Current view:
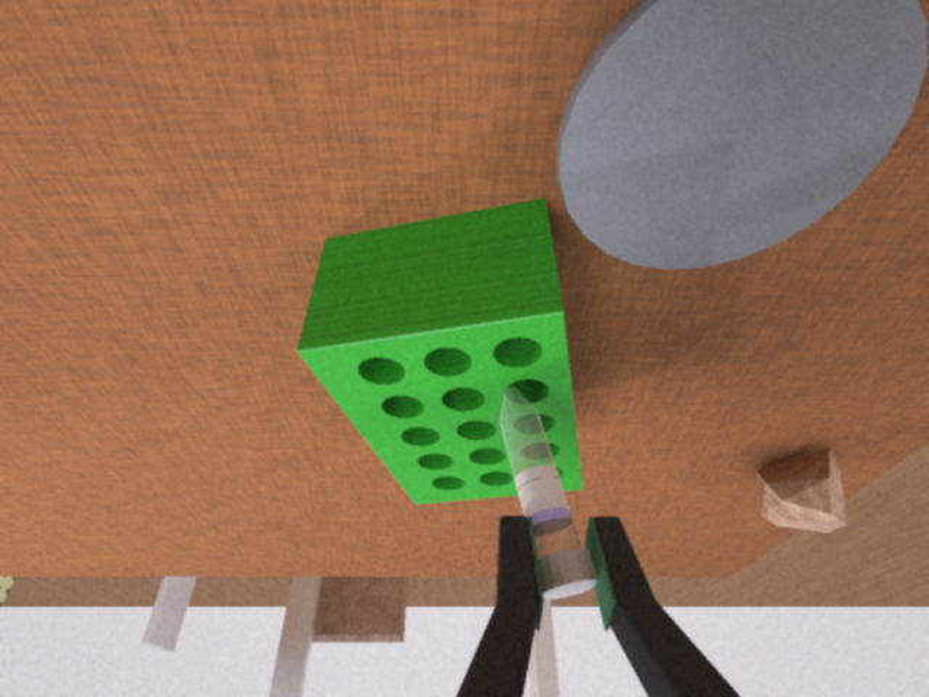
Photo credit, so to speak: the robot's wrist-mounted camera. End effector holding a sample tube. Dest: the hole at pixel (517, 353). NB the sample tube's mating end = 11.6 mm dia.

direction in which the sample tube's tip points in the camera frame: [-0.19, -0.77, 0.61]
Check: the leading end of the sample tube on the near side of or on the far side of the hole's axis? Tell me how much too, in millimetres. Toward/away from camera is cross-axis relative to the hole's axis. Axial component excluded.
15 mm to the far side
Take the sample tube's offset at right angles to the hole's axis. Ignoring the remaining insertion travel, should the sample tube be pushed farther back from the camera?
No.
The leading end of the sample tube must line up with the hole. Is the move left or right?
right
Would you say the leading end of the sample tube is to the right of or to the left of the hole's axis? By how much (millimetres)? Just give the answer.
3 mm left
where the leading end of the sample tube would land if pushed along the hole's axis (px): [509, 383]
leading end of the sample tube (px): [510, 389]
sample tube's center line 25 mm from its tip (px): [532, 463]
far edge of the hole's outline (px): [518, 367]
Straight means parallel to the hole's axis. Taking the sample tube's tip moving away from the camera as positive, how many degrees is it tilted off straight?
-2°
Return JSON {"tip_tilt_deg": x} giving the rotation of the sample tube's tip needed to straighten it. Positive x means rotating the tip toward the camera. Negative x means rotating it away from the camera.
{"tip_tilt_deg": -2}
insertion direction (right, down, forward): [0.00, -0.78, 0.62]
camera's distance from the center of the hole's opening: 14.8 cm
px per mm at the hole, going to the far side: 2.1
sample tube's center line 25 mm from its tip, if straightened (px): [515, 464]
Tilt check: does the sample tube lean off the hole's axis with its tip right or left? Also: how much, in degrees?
11° left
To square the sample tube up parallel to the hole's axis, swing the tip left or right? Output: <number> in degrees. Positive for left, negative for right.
-11
